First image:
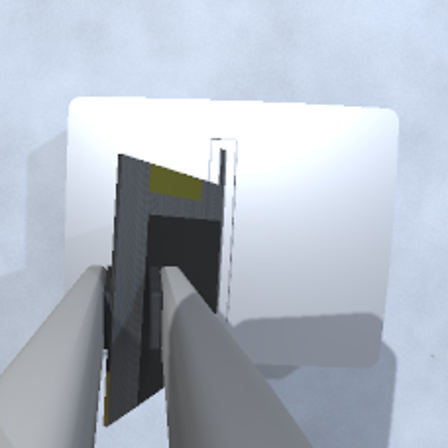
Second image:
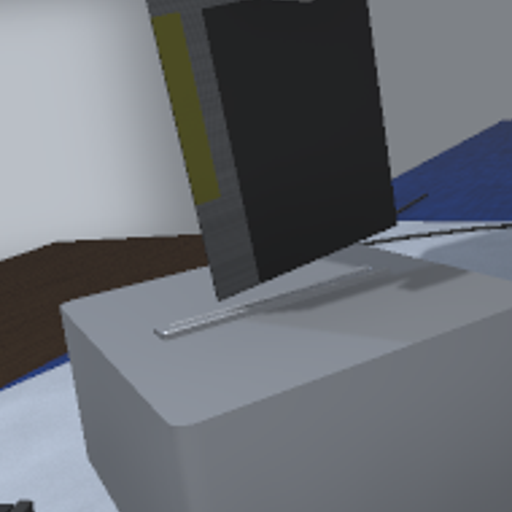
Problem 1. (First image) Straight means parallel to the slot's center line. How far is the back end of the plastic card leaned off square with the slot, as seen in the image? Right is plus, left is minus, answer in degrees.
-11°
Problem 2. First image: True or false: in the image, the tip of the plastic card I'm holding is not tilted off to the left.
True
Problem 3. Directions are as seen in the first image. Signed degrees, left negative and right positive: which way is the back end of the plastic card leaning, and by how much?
-11°
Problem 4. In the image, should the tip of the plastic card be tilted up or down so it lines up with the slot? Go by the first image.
up
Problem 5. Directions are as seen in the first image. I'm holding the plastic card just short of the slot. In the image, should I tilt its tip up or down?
Up
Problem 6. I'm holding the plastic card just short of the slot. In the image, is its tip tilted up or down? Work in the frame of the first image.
Down
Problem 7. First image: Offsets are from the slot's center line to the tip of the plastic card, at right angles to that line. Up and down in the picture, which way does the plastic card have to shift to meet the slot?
Up
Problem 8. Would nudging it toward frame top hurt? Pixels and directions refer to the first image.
No
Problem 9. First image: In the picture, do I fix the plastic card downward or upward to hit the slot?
Fix it upward in the picture.
